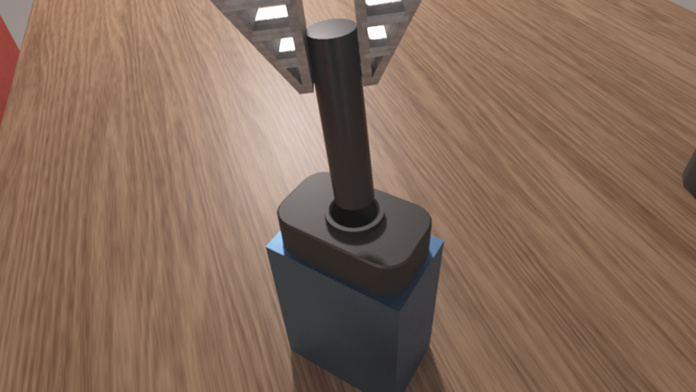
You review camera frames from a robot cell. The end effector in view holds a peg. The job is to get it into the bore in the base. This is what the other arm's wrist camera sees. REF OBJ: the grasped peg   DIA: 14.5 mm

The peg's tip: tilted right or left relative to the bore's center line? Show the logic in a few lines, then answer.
Tip at (354, 196)
50 mm back along its center line: (336, 66)
If it were straight, that would be at (348, 71)
The difference has a component of 12.2 px left
At about 3.43 px/mm, that's 12.2 / 3.43 = 3.6 mm
Its tail end leans asin(3.6 / 50) = 4° that way, so its tip points right
So: right
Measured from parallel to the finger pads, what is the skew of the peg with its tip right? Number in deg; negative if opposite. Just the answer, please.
0
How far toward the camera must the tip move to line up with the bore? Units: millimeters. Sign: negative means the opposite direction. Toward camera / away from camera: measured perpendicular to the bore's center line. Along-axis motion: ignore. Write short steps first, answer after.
Tip at (354, 196), bore at (354, 209)
Gap along the axis ≈ 11.2 mm
Pushed straight in, it lands at (355, 218)
Its miss has a component of 8.9 px toward the camera
Scale that way ≈ 1.9 px/mm
Offset = 8.9 / 1.9 = 4.7 mm
So: -4.7
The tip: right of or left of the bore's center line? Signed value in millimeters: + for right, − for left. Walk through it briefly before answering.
Tip at (354, 196), bore at (354, 209)
Gap along the axis ≈ 11.2 mm
Pushed straight in, it lands at (355, 218)
Its miss has a component of 0.9 px right
Scale that way ≈ 2.65 px/mm
Offset = 0.9 / 2.65 = 0.3 mm
So: 0.3
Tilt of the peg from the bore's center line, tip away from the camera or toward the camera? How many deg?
toward, 4°
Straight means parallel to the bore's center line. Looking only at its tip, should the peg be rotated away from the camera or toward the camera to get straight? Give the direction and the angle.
Away from the camera, 4°
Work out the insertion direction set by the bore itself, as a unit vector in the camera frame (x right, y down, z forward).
[0.05, 0.73, 0.69]
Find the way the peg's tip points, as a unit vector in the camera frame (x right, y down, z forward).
[0.12, 0.77, 0.63]
